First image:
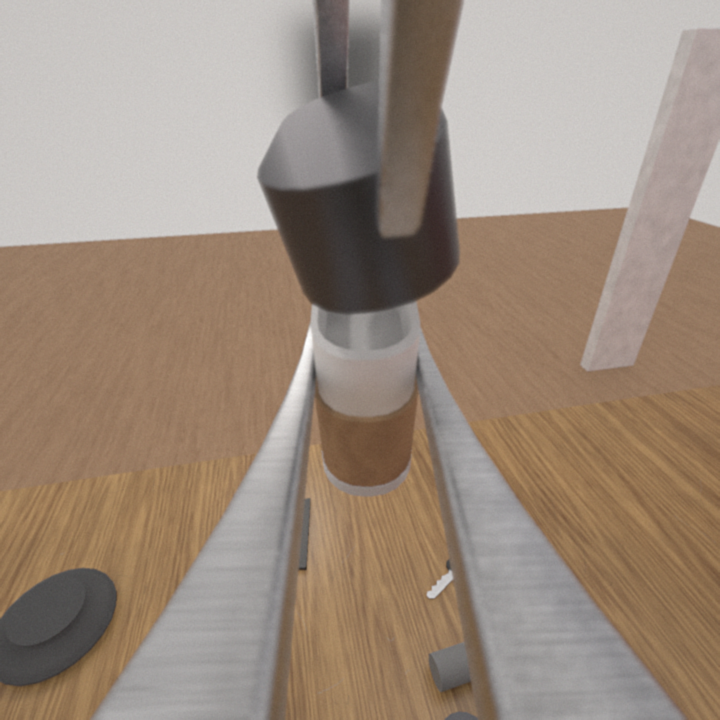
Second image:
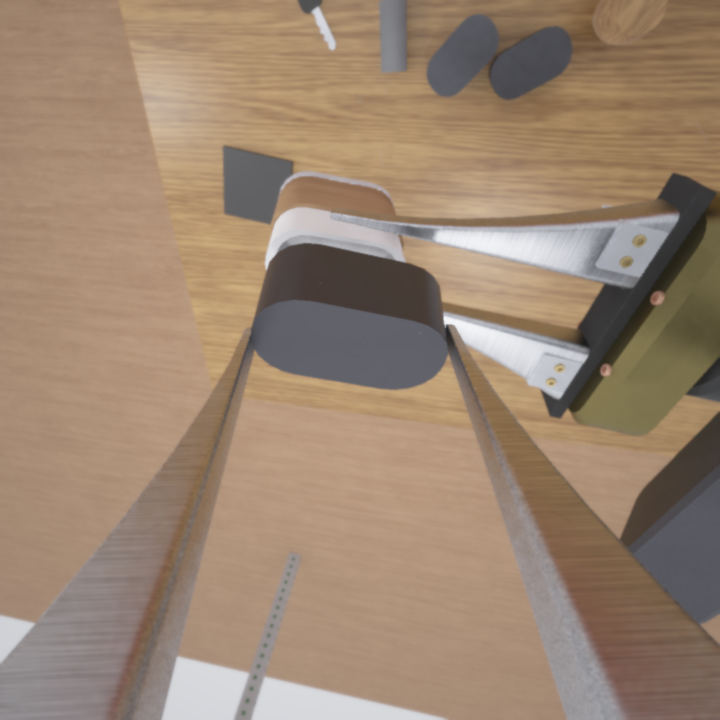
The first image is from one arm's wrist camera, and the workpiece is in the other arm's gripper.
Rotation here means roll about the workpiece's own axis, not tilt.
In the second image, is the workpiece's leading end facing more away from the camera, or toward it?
away
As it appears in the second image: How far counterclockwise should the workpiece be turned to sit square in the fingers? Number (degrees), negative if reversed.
13
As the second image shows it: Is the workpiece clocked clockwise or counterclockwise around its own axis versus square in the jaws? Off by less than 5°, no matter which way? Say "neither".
clockwise
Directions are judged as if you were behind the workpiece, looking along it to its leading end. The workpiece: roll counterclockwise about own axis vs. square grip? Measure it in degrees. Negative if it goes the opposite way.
-13
